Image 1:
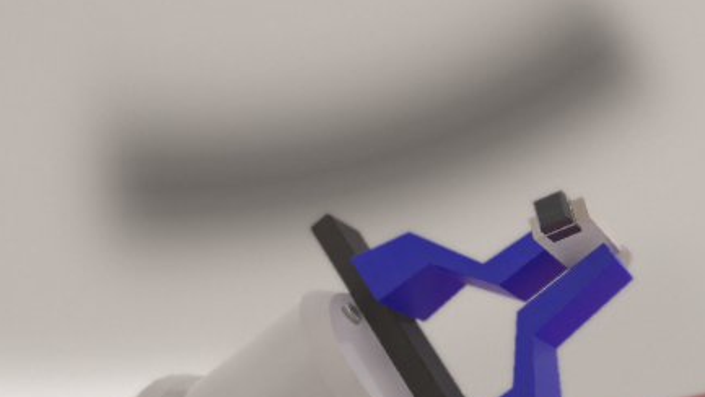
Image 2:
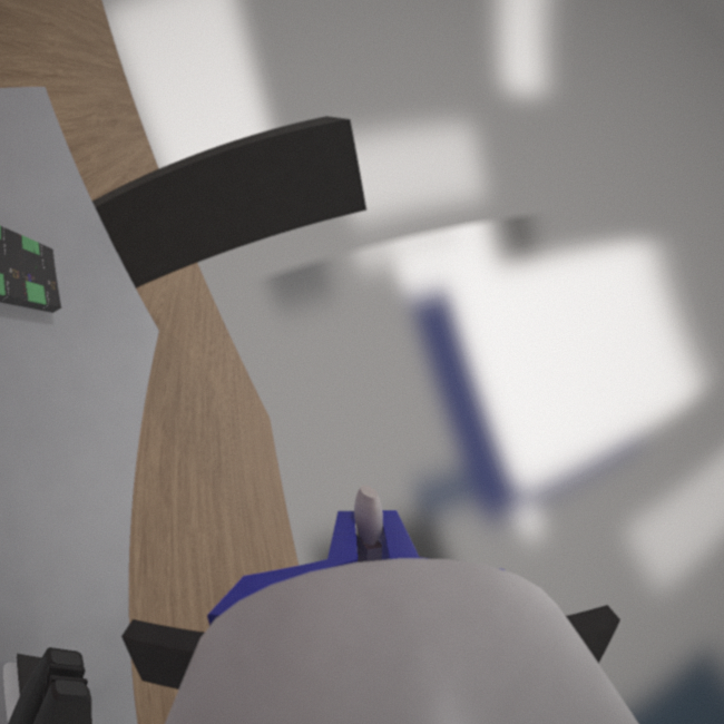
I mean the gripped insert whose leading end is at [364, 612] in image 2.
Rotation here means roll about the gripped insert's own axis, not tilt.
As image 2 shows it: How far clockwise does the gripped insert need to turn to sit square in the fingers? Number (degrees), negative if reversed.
17.5
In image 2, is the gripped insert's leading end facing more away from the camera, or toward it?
Away
